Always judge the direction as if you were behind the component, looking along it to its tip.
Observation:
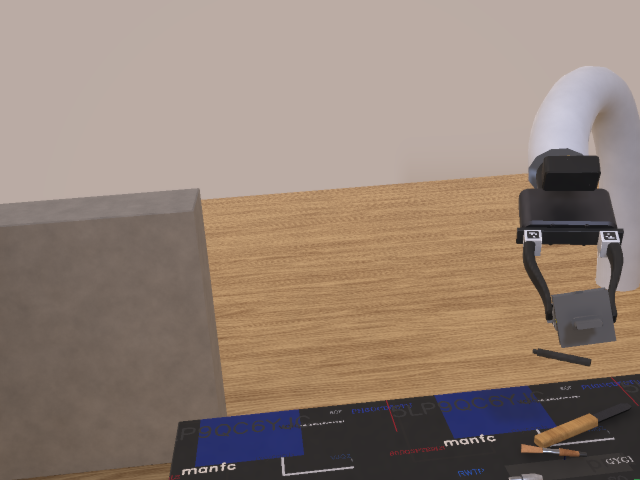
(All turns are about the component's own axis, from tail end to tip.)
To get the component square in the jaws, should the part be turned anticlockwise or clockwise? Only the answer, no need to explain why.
anticlockwise
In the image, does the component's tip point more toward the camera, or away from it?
toward
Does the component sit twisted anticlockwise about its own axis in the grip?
no
